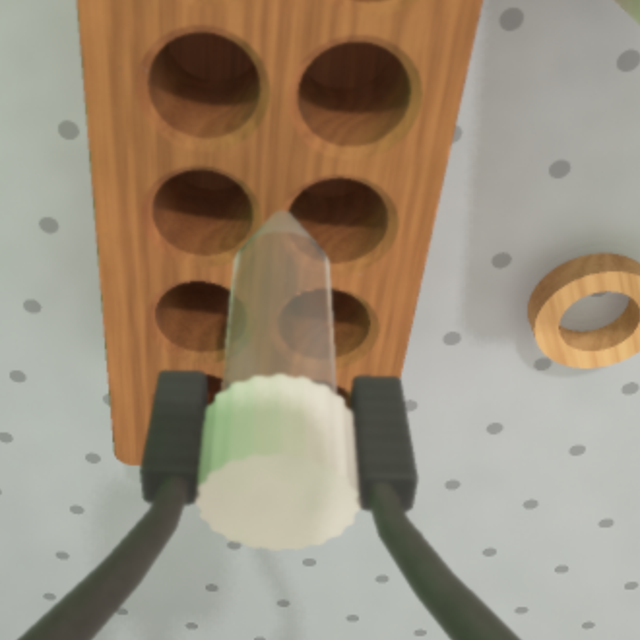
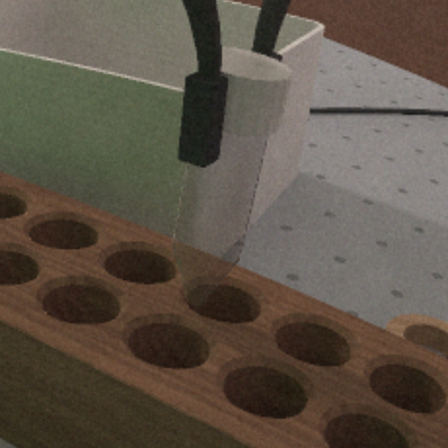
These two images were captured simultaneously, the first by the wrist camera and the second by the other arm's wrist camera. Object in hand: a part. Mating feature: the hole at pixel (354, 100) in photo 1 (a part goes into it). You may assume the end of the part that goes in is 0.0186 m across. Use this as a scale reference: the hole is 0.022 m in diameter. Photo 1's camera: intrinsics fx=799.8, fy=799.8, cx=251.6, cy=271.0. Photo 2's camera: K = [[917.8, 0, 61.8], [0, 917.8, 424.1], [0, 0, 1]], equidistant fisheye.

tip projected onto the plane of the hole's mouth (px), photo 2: (193, 310)
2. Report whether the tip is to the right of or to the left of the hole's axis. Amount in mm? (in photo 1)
left, 15.9 mm
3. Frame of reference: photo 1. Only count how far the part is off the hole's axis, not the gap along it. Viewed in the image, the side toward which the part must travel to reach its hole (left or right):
Right
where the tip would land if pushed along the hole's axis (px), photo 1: (282, 211)
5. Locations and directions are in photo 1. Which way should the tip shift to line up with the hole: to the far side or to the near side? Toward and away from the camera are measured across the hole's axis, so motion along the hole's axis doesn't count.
near side
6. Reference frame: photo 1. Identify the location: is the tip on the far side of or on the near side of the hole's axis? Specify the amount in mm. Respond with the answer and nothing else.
far side, 24.0 mm
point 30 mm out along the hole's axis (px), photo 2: (151, 170)
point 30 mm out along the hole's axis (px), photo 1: (366, 178)
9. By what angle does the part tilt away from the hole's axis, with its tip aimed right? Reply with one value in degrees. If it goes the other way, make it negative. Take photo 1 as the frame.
0
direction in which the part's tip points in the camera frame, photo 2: [-0.10, 0.75, 0.66]
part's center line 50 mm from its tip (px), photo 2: (230, 135)
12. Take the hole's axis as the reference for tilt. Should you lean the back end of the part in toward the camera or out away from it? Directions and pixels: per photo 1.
toward
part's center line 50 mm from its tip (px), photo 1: (278, 401)
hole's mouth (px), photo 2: (140, 261)
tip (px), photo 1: (281, 219)
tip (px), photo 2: (195, 300)
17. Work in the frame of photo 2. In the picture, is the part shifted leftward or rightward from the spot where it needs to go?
It's shifted rightward.
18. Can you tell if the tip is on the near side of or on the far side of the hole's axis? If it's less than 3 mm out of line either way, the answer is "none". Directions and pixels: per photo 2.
near side
